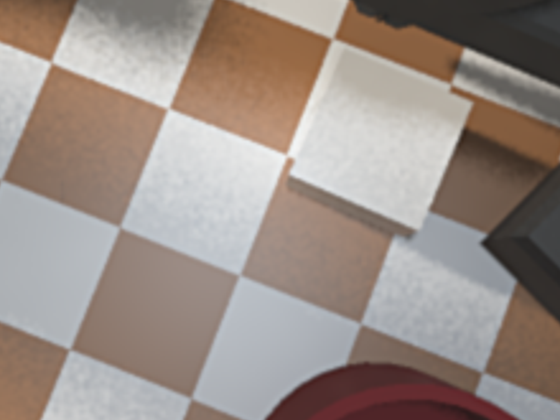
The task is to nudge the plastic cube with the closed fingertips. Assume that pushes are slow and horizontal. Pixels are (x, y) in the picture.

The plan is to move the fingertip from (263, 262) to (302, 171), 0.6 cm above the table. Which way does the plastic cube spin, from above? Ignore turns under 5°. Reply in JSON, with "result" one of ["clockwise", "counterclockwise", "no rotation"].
{"result": "clockwise"}
